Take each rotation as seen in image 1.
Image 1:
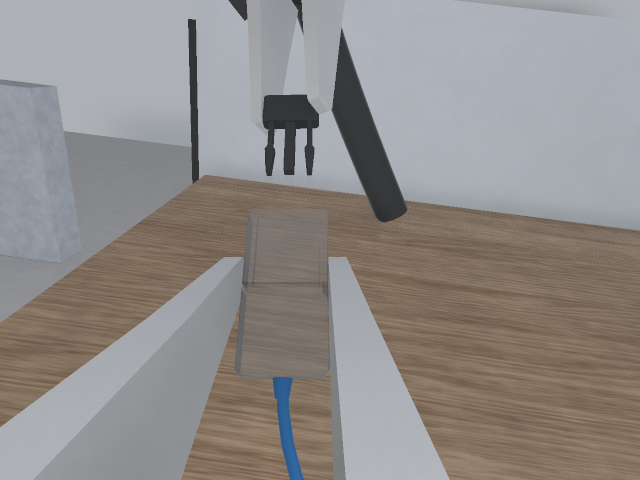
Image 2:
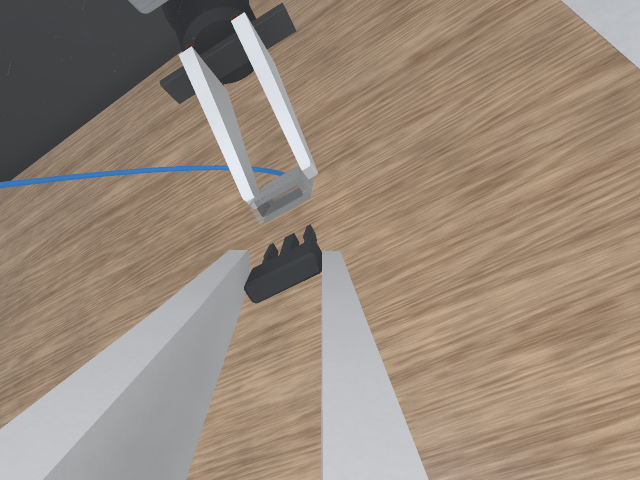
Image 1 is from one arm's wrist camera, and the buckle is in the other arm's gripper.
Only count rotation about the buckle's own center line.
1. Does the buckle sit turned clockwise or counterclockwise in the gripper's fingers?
Clockwise
